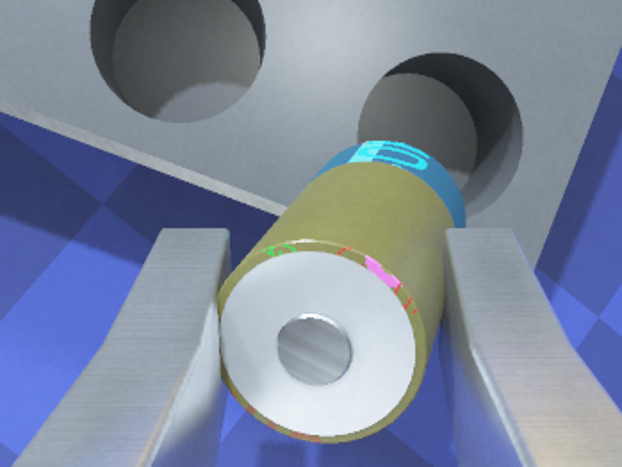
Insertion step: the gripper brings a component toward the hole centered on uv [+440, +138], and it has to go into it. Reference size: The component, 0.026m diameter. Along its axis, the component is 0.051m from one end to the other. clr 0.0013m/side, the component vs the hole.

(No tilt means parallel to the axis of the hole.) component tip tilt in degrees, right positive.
17
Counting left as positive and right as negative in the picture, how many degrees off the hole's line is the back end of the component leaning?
17°
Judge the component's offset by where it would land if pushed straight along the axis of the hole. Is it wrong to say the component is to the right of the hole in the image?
Yes
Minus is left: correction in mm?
11.2 mm
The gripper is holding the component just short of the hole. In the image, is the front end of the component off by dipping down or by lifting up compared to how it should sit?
up
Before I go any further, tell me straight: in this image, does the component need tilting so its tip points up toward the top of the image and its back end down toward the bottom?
No
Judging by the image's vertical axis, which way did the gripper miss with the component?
Down
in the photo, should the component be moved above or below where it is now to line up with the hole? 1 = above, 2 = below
1
